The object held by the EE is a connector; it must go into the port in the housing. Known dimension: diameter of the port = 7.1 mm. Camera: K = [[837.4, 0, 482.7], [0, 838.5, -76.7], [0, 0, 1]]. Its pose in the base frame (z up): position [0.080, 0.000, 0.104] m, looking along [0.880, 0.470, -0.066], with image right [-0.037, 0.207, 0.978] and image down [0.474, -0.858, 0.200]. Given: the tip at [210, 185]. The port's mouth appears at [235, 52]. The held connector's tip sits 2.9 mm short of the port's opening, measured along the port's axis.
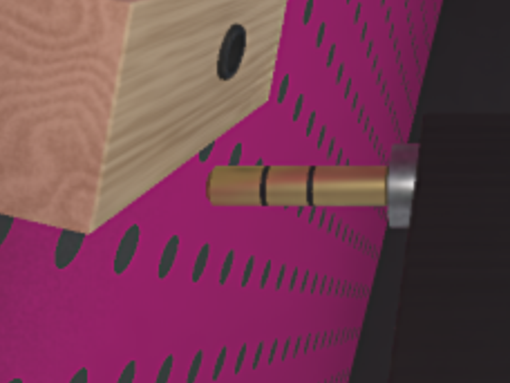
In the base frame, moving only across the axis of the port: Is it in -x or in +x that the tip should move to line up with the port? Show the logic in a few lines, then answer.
Move down in the image ≈ -21.9 mm, along [0.20, -0.98, 0.00]
Move away from the camera ≈ 1.7 mm, along [0.98, 0.20, 0.00]
x: -21.9 × 0.2 + 1.7 × 0.98 = -2.7 mm
So: -x
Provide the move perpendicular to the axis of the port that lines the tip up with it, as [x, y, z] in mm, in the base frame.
[-2.8, 21.8, 0.0]
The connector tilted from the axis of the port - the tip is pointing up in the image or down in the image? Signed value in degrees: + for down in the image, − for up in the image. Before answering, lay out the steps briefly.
Tip at [210, 185]
30 mm back along its center line: [392, 185]
If it were straight, that would be at [387, 226]
The difference has a component of 41.0 px up in the image
At about 6.5 px/mm, that's 41.0 / 6.5 = 6.3 mm
Its rear end leans asin(6.3 / 30) = 12° that way, so its tip points down in the image
So: 12
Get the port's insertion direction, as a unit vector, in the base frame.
[0.00, 0.00, -1.00]
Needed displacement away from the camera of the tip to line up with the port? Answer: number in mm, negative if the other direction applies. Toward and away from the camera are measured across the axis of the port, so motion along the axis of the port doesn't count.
1.7
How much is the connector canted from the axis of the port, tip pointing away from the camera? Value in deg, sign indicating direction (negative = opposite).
0
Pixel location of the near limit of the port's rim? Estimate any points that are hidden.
[229, 49]
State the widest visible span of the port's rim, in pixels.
42
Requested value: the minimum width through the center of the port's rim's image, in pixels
13
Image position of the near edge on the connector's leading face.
[205, 185]
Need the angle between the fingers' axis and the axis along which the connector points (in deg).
90
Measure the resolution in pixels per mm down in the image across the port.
5.9
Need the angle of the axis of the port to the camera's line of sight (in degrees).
72
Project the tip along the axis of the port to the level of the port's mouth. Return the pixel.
[193, 181]
